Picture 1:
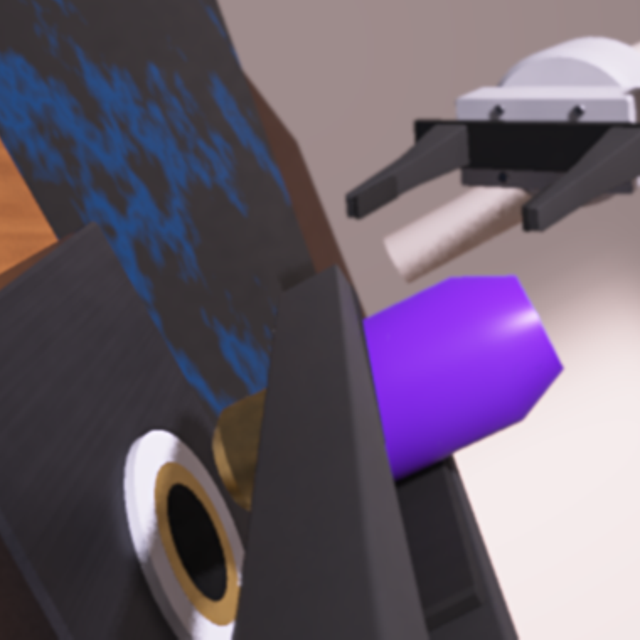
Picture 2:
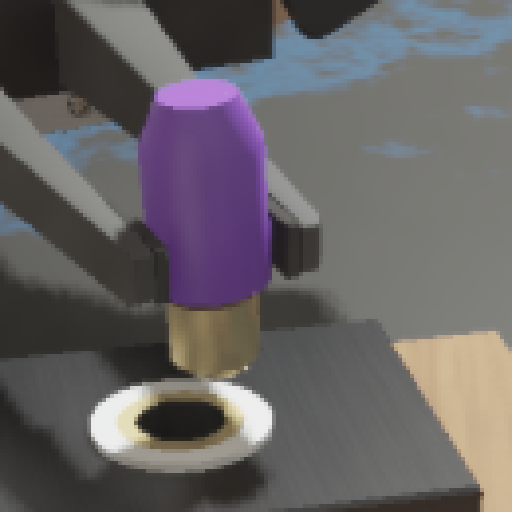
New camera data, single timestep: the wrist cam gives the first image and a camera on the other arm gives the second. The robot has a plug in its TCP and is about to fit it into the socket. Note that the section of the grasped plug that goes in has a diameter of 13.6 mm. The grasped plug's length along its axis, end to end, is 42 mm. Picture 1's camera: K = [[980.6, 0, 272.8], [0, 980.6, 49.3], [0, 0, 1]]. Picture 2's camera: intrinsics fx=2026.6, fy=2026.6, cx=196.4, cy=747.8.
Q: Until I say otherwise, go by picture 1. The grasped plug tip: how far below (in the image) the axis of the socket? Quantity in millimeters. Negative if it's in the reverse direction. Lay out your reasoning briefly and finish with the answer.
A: Tip at (231, 468), socket at (197, 540)
Gap along the axis ≈ 8.4 mm
Pushed straight in, it lands at (173, 499)
Its miss has a component of 48.0 px up in the image
Scale that way ≈ 8.71 px/mm
Offset = 48.0 / 8.71 = 5.5 mm
Answer: -5.5
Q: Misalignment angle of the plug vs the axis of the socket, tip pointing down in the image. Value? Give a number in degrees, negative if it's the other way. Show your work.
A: Tip at (231, 468)
30 mm back along its center line: (451, 363)
If it were straight, that would be at (446, 355)
The difference has a component of 9.3 px down in the image
At about 8.91 px/mm, that's 9.3 / 8.91 = 1.0 mm
Its rear end leans asin(1.0 / 30) = 2° that way, so its tip points up in the image
Answer: -2
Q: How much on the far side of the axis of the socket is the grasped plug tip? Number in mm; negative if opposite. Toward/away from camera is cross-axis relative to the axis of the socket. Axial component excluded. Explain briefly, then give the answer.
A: Picture 1: tip at (231, 468), socket at (197, 540)
Picture 2: tip at (217, 365), socket at (180, 420)
Let g be the gap along the axis, d the offset away from picture 1's camera, and s the offset downward in picture 1
s ≈ -5.5 mm
In picture 1 it looks 6.9 mm out along the axis: 0.92 g + 0.38 d + 0.01 s = 6.9
In picture 2 it looks 8.0 mm out along the axis: 0.89 g - 0.45 d + 0.09 s = 8.0
Solving: g = 8.5 mm, d = -2.2 mm
Answer: -2.2
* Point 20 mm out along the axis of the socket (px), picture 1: (337, 467)
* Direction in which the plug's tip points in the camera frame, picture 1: [-0.88, 0.46, 0.10]
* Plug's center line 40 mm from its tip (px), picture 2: (197, 104)
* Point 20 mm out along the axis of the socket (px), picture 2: (175, 298)
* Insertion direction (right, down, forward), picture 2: [0.03, 0.81, 0.59]
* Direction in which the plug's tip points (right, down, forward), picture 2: [0.07, 0.80, 0.60]
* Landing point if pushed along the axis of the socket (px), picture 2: (218, 415)
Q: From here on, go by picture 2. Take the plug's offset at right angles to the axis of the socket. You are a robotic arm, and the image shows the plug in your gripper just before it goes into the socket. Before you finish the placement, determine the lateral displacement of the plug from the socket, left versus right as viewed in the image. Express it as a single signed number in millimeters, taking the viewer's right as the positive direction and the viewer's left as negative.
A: +5.8 mm
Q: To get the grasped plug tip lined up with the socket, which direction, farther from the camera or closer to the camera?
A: Closer
